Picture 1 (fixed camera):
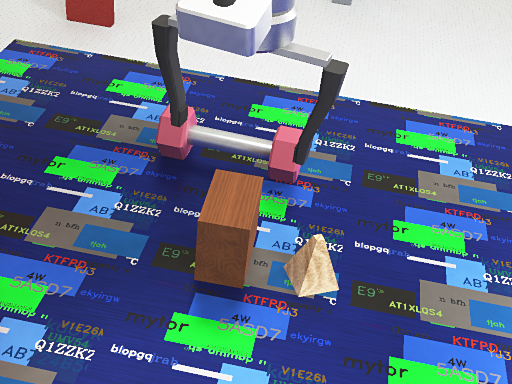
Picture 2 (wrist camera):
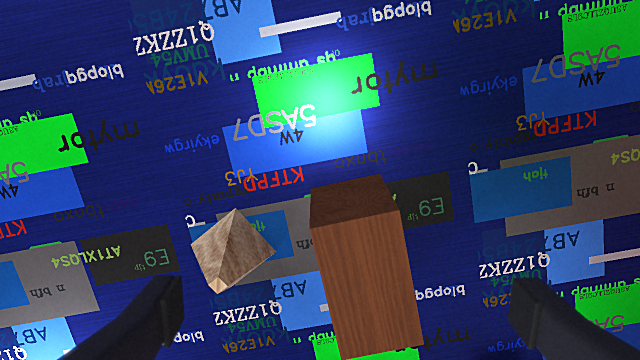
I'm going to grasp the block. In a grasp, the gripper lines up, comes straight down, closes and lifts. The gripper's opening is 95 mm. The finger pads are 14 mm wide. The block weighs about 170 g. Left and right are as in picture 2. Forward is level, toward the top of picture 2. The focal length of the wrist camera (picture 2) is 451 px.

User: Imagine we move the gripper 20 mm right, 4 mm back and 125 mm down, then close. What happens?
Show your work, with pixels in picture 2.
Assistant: Open fingertips: (283, 187) and (452, 189)
Their height above the table: 51 mm
Way in: clear.
The fingers overlap it by 23 mm from their tips.
They meet a corner or a slope.
That's too steep for friction to hold.
Answer: It slips out as the fingers close.

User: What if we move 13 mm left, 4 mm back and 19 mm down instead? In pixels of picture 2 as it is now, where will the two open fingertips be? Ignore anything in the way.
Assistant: (160, 277) and (445, 279)

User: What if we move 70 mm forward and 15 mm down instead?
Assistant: (178, 47) and (515, 51)

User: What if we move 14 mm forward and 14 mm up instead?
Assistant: (164, 276) and (537, 279)
